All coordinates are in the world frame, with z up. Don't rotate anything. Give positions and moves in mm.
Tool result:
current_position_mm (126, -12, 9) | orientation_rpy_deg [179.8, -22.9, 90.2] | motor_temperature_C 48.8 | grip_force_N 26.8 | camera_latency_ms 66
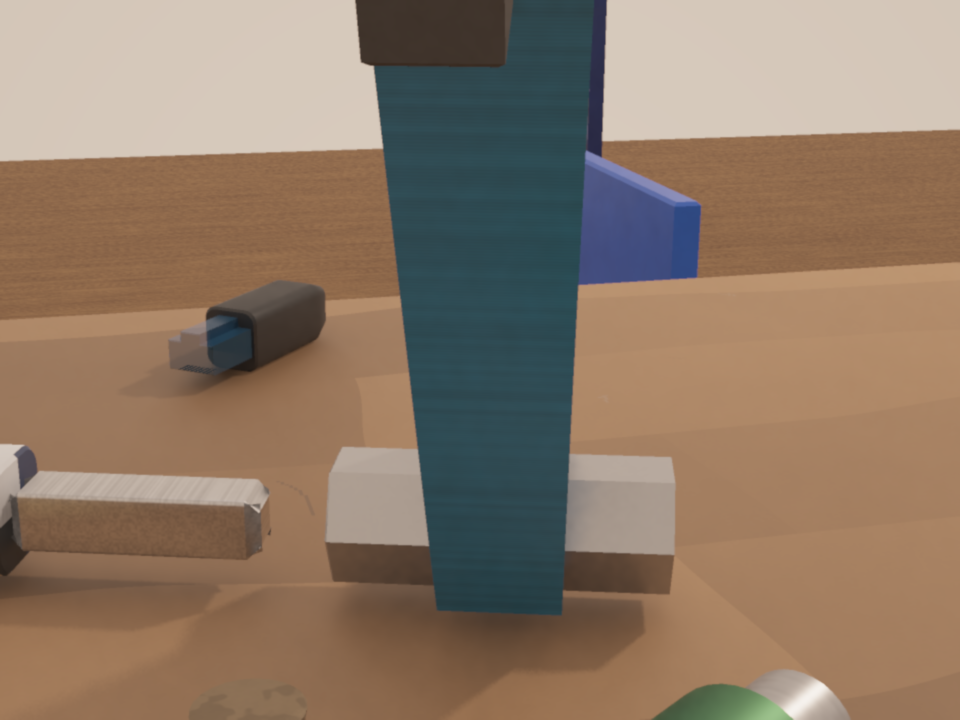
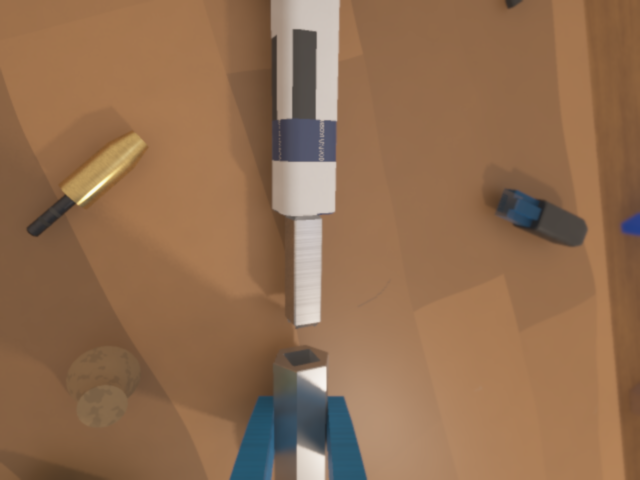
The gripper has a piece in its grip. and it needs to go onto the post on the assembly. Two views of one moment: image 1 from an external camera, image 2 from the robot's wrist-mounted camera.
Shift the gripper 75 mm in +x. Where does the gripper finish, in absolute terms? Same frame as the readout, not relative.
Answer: (201, -12, 9)
